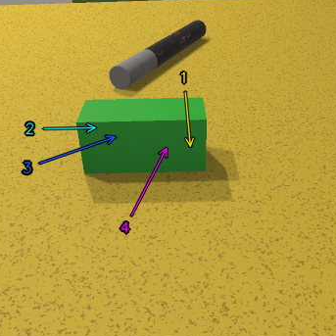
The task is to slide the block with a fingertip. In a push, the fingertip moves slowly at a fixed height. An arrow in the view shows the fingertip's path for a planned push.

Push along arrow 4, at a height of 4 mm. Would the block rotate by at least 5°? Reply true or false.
true
